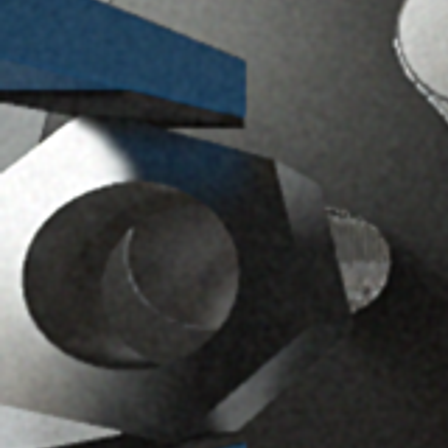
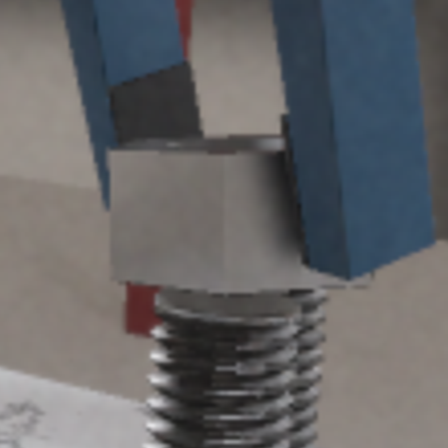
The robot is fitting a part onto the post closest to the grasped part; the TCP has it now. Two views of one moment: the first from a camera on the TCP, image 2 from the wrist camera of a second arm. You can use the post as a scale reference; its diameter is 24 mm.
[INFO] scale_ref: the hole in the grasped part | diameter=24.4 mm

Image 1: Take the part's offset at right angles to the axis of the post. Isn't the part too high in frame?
No
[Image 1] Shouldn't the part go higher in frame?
Yes
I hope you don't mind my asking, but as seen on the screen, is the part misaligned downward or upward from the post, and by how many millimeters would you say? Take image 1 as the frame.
Downward, 5 mm
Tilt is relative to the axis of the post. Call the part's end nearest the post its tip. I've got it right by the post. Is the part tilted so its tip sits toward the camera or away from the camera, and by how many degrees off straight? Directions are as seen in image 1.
Tip toward the camera, 3°
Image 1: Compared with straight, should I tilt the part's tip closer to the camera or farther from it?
Farther from the camera.
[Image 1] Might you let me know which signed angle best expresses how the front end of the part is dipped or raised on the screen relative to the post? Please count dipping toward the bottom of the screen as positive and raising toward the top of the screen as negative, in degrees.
+4°
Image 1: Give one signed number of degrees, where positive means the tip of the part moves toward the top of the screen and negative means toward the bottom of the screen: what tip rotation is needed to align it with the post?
4
